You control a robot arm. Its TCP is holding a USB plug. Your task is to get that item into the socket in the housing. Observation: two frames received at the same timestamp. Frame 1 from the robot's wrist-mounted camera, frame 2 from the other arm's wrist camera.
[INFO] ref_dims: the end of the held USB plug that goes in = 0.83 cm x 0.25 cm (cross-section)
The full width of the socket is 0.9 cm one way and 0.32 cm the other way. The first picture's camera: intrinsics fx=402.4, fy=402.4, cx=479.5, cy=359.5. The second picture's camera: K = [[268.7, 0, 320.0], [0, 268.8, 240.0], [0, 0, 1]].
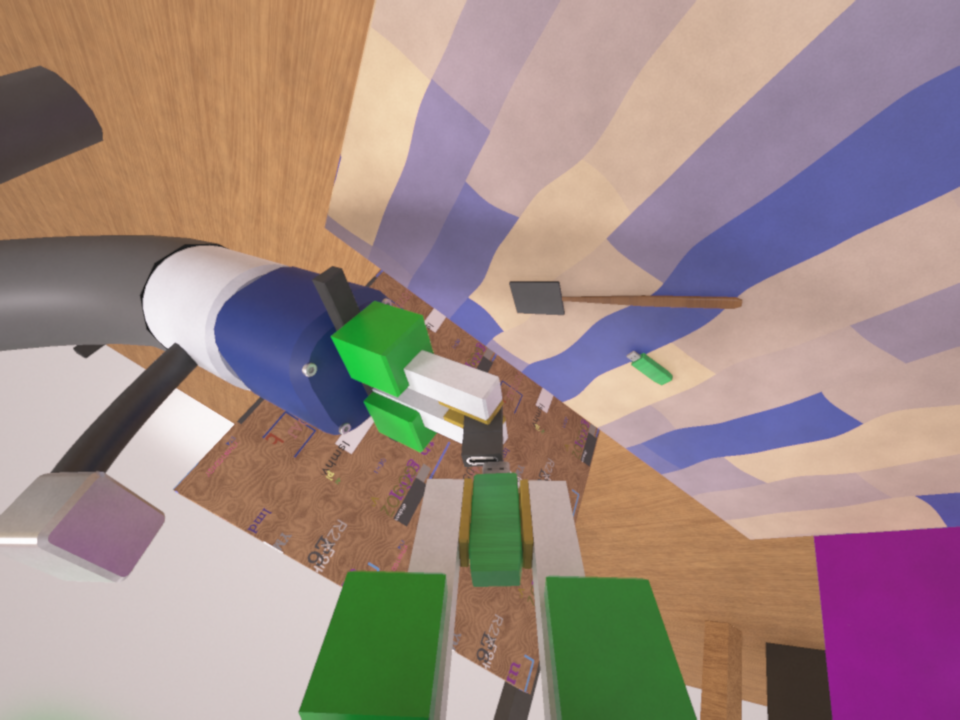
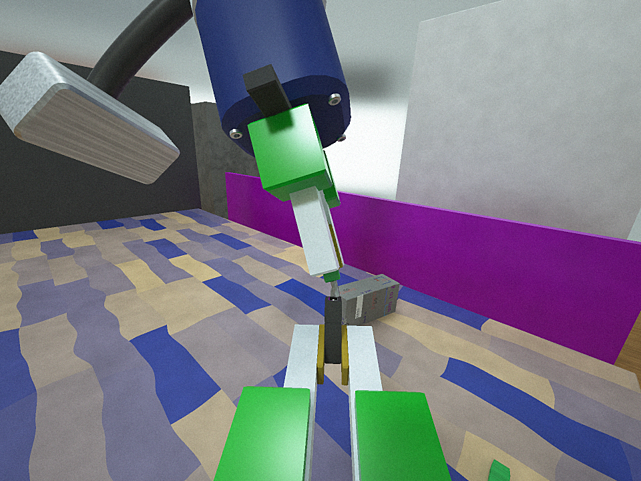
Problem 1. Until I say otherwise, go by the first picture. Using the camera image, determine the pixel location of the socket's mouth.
(482,460)
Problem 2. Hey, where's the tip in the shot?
(496,464)
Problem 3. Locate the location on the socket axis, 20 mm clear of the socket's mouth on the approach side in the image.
(480,524)
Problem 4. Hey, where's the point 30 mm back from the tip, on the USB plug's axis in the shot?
(495,549)
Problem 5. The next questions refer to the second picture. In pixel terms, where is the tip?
(337,296)
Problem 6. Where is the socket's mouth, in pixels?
(333,298)
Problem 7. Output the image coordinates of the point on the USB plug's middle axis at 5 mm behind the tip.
(334,284)
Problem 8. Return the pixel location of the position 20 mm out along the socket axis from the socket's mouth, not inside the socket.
(333,250)
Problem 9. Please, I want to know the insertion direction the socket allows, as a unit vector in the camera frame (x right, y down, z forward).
[-0.01, 1.00, -0.05]
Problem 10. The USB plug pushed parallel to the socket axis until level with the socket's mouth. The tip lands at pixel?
(337,297)
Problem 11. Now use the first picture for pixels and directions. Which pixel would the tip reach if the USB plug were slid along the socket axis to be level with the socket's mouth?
(496,463)
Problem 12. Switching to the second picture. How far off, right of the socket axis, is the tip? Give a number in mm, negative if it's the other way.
1.8
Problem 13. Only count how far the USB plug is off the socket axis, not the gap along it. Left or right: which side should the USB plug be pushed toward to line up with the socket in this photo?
left
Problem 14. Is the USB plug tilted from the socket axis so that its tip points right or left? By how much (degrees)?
Right, 15.5°
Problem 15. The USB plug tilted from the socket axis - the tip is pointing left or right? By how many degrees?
Right, 15.5°
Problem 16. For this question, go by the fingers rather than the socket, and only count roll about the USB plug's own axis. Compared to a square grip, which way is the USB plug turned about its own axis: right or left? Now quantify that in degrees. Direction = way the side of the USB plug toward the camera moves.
Right, 4.6°
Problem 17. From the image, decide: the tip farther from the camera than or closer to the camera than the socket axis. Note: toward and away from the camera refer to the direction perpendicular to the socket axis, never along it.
Farther
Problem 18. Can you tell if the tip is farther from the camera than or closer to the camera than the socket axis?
Farther
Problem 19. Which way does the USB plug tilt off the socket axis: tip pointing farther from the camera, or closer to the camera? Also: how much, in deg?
Closer, 1.6°
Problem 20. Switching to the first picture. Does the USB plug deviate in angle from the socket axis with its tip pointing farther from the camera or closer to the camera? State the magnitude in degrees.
Farther, 15.5°
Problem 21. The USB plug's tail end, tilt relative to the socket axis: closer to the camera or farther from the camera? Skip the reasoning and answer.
Closer
